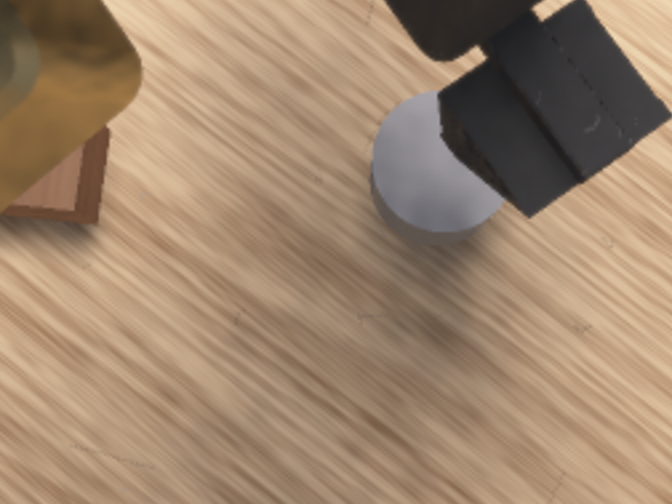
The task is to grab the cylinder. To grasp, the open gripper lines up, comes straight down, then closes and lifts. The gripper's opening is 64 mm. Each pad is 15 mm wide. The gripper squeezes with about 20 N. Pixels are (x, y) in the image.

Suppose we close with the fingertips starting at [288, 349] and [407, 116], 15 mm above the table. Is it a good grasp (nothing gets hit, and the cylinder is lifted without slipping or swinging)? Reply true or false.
false
